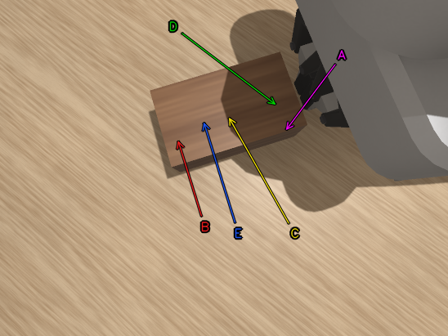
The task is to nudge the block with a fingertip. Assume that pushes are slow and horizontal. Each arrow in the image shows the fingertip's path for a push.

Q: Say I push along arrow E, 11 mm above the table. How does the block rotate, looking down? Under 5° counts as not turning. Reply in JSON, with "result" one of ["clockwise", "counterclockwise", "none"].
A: {"result": "clockwise"}
